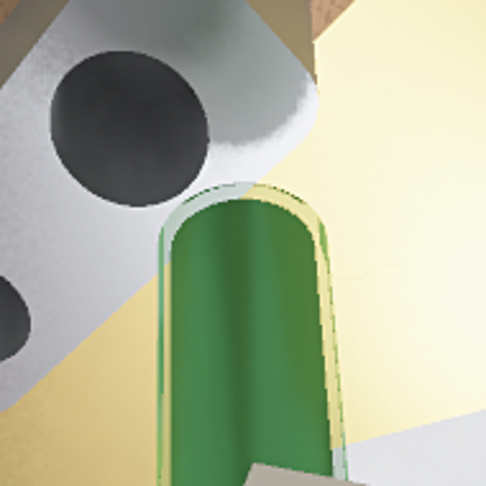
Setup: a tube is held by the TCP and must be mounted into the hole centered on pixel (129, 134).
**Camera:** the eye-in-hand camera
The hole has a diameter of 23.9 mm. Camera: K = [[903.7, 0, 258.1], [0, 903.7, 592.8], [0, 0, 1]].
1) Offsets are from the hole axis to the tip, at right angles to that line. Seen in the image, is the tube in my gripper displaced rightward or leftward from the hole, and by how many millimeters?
Rightward, 17.2 mm

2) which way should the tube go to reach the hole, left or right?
left

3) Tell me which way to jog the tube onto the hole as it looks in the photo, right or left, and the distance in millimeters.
Left, 17.2 millimeters

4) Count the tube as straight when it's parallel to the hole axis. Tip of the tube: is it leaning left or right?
Left.

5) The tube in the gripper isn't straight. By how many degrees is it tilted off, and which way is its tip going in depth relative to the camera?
11.0°, tip toward the camera
